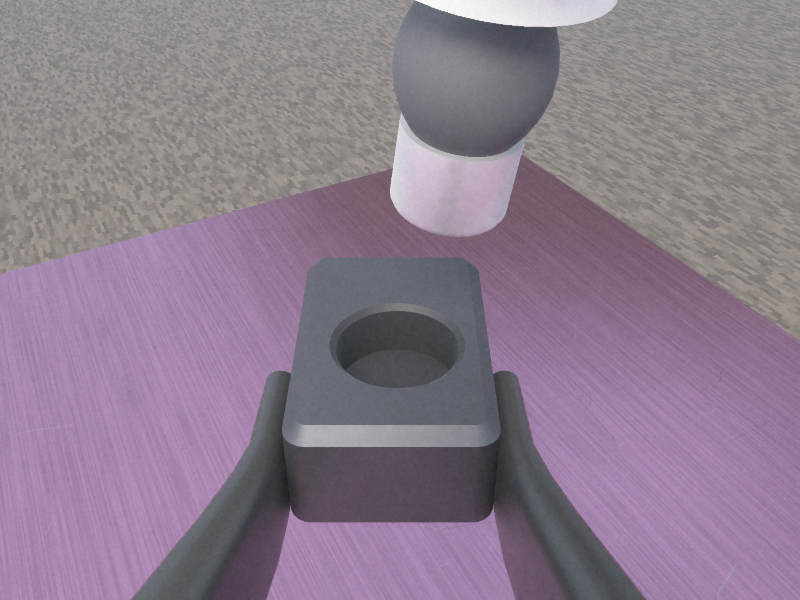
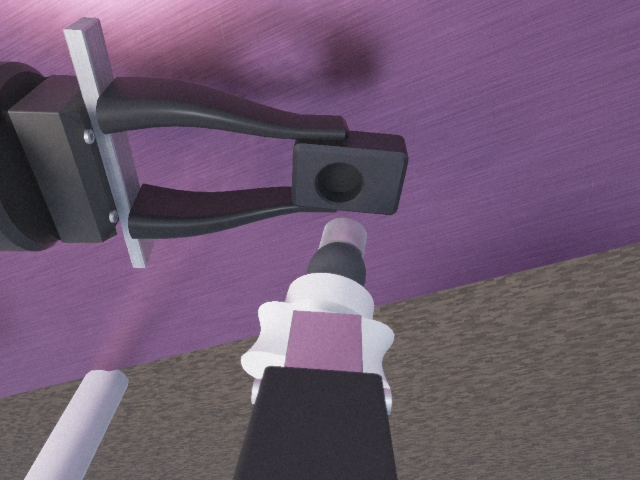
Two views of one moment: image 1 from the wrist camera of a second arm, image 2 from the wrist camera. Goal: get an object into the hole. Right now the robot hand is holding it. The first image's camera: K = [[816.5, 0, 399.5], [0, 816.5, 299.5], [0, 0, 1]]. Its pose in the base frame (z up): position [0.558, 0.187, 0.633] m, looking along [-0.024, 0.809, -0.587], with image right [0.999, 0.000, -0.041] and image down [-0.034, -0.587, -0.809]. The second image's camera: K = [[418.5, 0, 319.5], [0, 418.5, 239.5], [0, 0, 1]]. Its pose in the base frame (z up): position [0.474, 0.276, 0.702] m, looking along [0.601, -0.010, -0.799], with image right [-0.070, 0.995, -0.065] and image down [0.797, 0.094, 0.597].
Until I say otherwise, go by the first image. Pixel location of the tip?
(447, 201)
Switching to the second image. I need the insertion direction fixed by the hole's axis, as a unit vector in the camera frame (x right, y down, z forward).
[0.06, -0.63, 0.77]
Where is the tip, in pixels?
(345, 232)
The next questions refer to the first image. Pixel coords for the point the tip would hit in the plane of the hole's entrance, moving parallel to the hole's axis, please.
(442, 328)
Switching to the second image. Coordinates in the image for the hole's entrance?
(339, 184)
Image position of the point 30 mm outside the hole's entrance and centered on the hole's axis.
(337, 231)
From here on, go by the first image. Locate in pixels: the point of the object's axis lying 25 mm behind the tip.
(483, 22)
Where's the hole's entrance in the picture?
(397, 342)
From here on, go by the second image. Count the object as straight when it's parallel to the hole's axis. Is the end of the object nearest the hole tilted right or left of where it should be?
right
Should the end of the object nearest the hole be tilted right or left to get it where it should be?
left
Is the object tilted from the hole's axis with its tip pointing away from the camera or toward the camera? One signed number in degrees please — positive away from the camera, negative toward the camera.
-7
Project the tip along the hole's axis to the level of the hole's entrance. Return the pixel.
(346, 199)
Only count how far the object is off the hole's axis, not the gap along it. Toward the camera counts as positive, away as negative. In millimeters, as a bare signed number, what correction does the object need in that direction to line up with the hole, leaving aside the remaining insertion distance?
7
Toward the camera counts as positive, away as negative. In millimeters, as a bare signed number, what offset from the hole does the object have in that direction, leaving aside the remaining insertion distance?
-7
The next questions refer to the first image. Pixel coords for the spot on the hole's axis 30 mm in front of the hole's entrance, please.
(396, 154)
